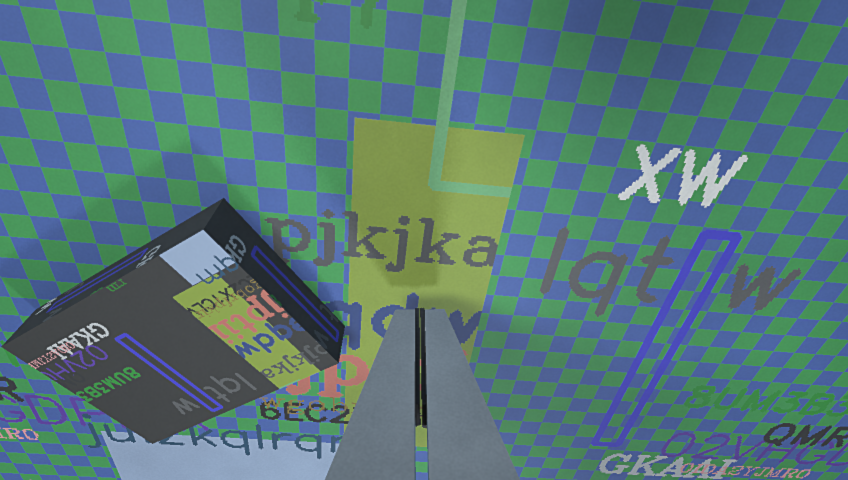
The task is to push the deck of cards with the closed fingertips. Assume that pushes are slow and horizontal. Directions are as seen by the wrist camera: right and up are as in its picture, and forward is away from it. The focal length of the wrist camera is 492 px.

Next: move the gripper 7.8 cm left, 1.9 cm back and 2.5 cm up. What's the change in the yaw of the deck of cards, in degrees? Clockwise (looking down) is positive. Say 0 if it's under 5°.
-32
